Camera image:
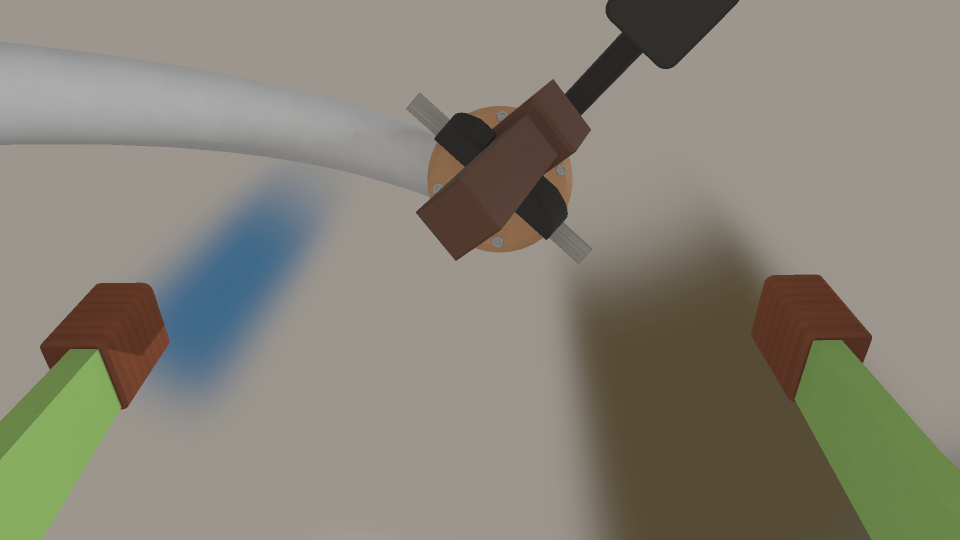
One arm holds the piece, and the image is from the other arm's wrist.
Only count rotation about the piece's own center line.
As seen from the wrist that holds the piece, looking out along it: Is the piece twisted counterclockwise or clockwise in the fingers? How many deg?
counterclockwise, 11°
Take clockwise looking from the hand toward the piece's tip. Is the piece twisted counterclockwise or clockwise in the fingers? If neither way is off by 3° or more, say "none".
counterclockwise
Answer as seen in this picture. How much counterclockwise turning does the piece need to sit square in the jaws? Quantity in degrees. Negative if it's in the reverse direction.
+11
